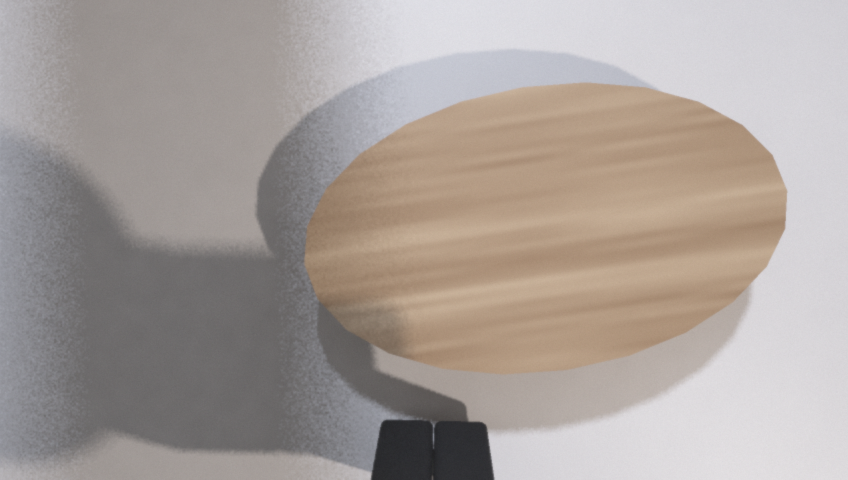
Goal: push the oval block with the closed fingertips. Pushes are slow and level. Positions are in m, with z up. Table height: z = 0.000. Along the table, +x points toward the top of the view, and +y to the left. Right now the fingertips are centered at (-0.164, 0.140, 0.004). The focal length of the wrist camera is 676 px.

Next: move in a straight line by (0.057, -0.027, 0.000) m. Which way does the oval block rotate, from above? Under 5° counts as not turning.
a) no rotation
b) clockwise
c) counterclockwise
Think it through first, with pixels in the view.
The push goes from (433, 451) to (540, 225).
In the view, it goes mostly up.
The center of mass is at (537, 229). Projected to the push's height, it's at (533, 231).
The push's line passes through the center of mass.
Pushing up, through the center of mass, slides it with almost no turn.
Answer: a

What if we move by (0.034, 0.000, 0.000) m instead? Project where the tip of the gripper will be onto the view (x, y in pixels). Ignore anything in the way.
(433, 315)

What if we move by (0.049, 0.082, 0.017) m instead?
(76, 255)

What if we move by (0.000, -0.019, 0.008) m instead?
(514, 461)
